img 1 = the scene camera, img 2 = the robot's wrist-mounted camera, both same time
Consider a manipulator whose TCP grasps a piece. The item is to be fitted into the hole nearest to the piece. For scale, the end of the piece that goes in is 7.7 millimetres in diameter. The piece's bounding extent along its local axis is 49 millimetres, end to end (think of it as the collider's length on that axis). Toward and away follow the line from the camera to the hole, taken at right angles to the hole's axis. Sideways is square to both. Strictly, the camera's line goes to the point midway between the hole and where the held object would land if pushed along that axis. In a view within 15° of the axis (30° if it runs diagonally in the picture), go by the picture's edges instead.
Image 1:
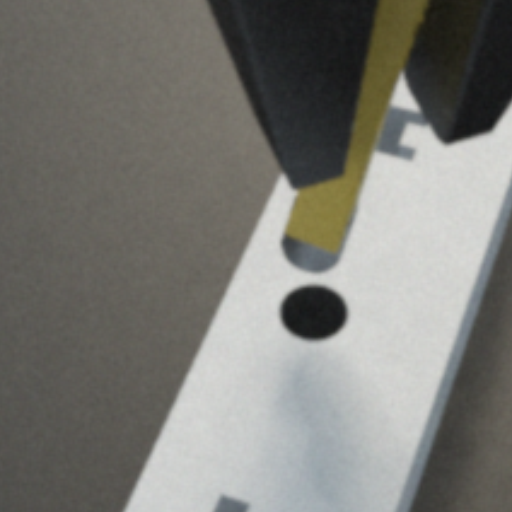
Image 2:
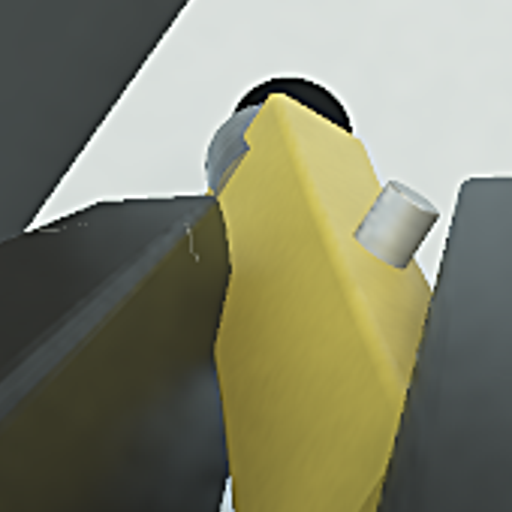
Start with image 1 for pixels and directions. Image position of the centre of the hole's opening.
[313, 312]

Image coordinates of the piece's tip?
[309, 253]

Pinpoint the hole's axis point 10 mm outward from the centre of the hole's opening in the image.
[315, 263]

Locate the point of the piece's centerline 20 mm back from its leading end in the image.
[352, 129]

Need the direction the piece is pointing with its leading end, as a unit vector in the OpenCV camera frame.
[-0.24, 0.77, 0.59]

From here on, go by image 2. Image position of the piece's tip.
[265, 159]

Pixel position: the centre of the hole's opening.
[290, 136]

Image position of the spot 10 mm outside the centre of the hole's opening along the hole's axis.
[266, 192]

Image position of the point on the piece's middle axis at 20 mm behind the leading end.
[304, 274]

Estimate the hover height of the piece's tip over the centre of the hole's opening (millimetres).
9.5

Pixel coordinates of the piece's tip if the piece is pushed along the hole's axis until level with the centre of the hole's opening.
[288, 108]

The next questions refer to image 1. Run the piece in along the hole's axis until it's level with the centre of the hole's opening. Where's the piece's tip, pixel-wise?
[308, 299]

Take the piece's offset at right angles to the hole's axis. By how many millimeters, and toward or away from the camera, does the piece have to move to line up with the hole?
1.9 mm toward the camera.

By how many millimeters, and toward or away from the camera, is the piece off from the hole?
1.9 mm away from the camera.

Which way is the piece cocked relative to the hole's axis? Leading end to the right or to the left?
Left

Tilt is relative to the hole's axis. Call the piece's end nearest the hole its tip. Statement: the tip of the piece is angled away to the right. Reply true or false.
false

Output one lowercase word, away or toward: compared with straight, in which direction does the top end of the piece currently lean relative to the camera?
away

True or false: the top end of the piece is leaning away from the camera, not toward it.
True

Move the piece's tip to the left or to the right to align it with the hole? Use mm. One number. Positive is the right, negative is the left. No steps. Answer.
0.7

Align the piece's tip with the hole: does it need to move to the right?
Yes

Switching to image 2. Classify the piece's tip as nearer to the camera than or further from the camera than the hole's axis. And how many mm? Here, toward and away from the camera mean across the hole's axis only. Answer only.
1.8 mm nearer
